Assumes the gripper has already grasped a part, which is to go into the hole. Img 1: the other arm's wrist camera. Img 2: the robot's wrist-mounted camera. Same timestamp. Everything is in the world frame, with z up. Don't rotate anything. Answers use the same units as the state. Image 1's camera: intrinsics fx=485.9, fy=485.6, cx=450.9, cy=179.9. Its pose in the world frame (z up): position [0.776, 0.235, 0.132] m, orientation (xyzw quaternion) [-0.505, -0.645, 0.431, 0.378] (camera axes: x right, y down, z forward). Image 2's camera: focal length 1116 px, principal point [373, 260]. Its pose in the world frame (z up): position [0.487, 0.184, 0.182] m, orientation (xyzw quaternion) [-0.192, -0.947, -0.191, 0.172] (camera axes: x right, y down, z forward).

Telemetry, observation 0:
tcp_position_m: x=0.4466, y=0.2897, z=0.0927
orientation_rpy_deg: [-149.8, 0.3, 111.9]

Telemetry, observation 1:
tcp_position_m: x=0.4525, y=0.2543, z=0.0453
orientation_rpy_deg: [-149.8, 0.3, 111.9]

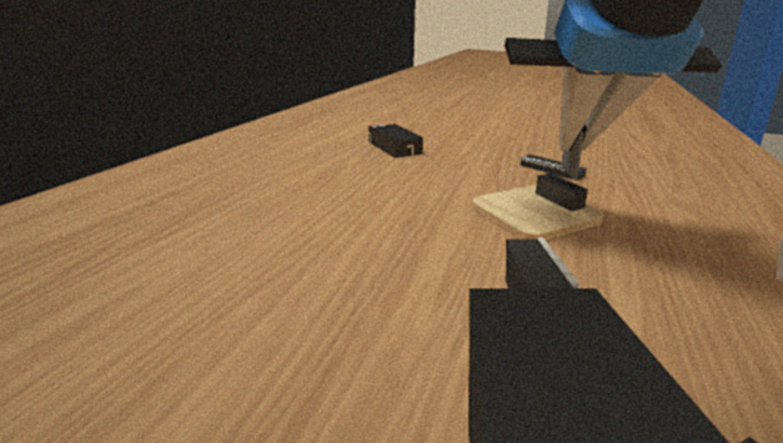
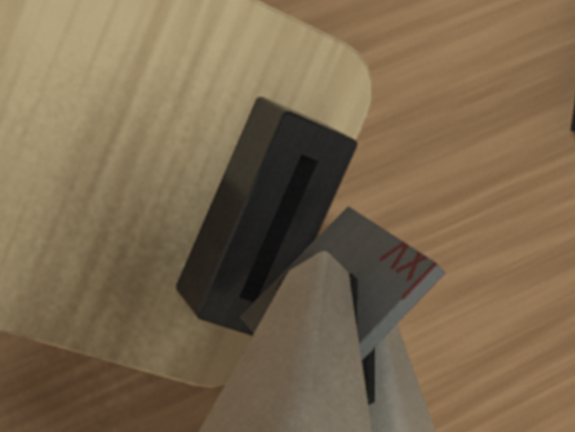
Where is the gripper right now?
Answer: x=0.4525, y=0.2543, z=0.0453
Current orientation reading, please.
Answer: [-149.8, 0.3, 111.9]
